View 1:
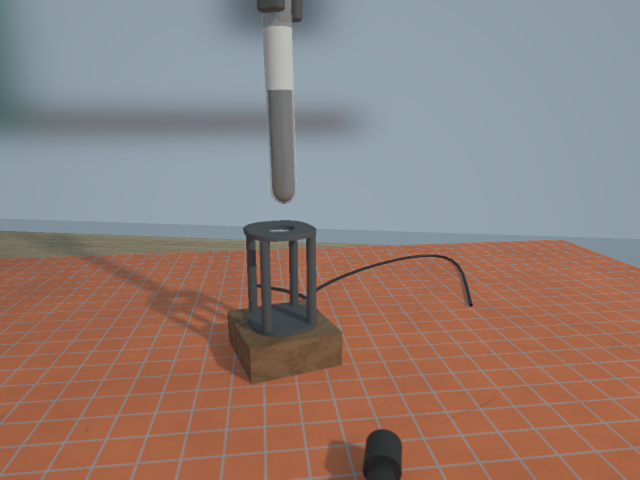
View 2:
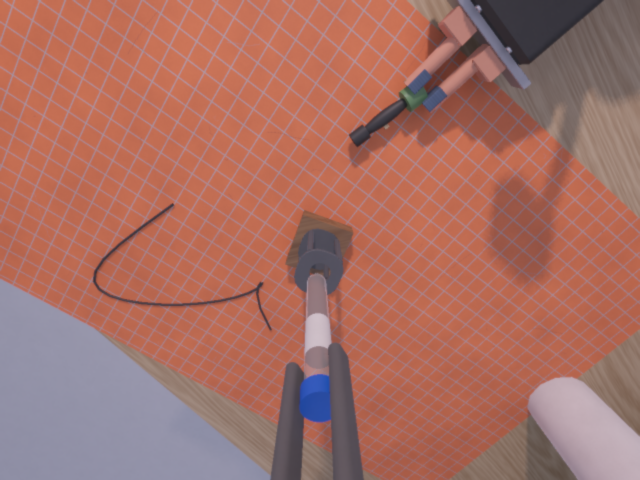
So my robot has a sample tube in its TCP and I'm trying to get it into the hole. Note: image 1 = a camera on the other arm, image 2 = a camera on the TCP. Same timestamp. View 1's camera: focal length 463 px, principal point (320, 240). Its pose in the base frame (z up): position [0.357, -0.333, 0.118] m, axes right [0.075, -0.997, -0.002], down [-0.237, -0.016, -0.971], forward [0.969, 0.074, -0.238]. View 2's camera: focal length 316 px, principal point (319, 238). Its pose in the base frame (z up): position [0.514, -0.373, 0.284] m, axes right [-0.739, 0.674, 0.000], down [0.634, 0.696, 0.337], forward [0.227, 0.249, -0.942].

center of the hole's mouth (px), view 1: (279, 228)
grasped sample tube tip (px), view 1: (284, 203)
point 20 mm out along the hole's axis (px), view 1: (278, 188)
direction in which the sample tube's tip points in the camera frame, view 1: [0.02, 0.97, 0.25]
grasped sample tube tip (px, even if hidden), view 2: (316, 278)
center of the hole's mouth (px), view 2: (320, 272)
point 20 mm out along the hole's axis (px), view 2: (320, 285)
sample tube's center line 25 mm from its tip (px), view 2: (316, 296)
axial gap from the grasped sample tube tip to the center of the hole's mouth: 12.4 mm
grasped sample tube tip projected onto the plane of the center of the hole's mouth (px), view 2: (316, 271)
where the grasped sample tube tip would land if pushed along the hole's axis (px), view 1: (284, 227)

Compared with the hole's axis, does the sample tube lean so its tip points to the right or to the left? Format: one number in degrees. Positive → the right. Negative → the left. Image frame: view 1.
1.2

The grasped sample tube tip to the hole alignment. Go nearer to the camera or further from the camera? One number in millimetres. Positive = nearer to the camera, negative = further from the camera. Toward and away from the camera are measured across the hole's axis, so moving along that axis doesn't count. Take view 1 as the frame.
0.6
